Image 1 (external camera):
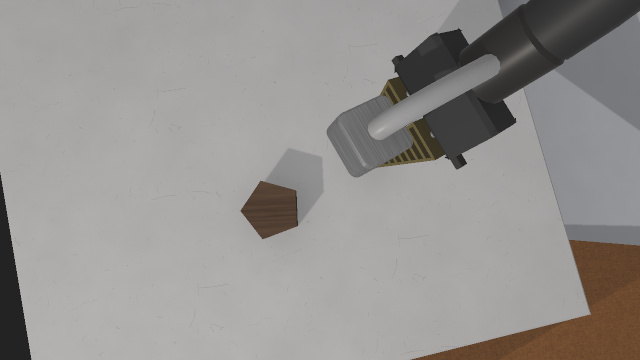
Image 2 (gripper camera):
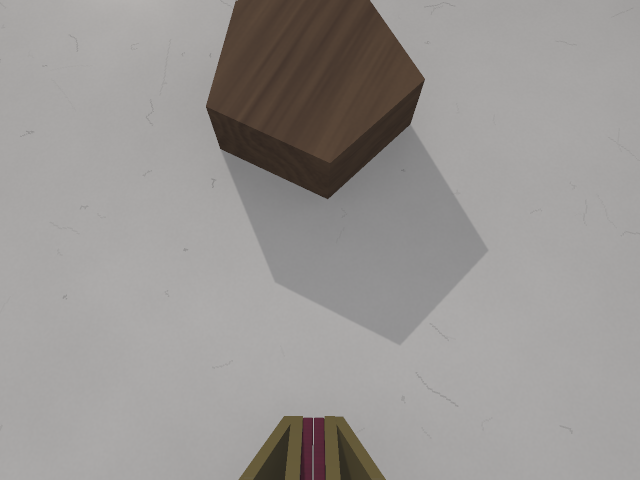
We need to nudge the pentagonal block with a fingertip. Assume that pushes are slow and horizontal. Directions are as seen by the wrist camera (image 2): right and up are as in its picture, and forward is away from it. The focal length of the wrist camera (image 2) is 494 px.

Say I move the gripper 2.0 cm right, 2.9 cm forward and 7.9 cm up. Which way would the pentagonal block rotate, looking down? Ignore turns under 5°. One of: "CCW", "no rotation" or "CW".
CCW
